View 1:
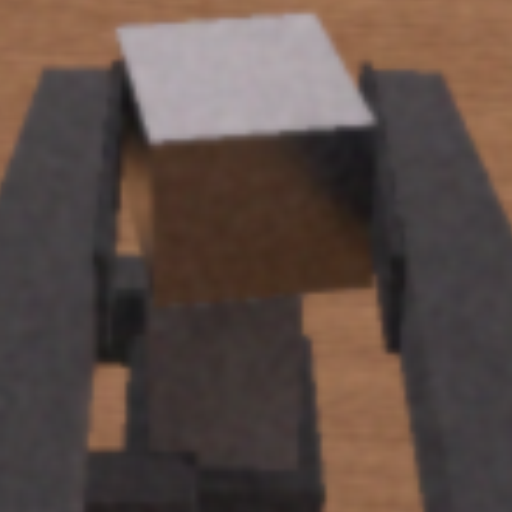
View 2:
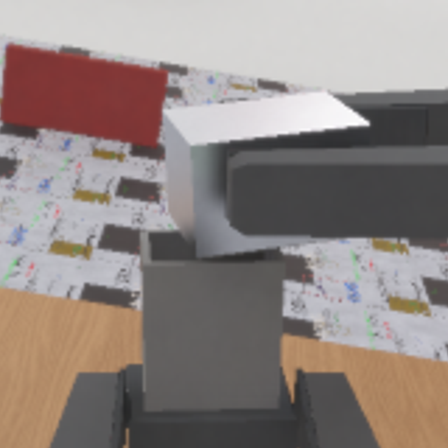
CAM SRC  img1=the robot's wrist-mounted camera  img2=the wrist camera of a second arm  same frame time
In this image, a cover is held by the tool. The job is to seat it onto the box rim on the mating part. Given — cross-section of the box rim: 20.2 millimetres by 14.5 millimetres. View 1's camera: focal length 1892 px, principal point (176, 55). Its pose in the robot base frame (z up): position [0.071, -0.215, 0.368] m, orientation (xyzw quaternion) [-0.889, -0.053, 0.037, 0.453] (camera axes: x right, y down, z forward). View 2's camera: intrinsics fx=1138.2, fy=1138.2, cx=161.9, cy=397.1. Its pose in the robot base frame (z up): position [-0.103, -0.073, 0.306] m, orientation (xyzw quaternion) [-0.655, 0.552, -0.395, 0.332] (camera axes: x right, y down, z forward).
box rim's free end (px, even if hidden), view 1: (224, 209)
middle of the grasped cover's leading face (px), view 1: (239, 231)
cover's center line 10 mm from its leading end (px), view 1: (238, 134)
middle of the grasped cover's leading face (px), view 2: (264, 225)
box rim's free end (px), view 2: (210, 245)
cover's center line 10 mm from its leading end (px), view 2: (262, 159)
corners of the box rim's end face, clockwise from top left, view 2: (140, 230), (272, 227), (285, 261), (142, 264)
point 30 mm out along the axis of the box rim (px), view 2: (213, 33)
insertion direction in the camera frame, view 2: [0.01, 0.89, 0.46]
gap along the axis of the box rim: 2.5 mm
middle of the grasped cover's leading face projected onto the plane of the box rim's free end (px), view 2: (263, 241)
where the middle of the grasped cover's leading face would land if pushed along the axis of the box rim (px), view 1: (238, 254)

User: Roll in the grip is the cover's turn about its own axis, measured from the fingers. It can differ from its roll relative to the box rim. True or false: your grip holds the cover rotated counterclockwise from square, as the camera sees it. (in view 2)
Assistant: True

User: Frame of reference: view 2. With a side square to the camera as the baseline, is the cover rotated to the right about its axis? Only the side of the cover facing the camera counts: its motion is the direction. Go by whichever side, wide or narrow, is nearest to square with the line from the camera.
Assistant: yes

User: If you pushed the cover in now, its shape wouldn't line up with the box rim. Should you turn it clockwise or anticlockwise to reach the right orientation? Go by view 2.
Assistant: Turn it clockwise.

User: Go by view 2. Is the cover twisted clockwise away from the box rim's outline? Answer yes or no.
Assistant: No

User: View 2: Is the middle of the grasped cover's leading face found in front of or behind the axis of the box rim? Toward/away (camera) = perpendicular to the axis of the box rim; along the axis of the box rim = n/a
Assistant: behind

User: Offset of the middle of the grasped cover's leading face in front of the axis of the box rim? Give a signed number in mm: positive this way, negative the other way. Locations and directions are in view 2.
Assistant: -2.1

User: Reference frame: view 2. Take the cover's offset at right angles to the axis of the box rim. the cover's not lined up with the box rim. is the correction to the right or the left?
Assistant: to the left

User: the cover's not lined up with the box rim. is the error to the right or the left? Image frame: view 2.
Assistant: to the right

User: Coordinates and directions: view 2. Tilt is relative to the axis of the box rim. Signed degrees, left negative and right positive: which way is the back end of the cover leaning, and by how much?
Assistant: -3°

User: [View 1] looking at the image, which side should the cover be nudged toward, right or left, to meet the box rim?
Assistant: left

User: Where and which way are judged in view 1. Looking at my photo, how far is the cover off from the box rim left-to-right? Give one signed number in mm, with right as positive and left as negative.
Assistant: +1.4 mm

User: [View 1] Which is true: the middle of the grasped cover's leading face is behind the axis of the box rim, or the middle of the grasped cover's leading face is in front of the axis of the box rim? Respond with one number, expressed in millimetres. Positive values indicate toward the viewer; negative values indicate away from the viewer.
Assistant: 8.0
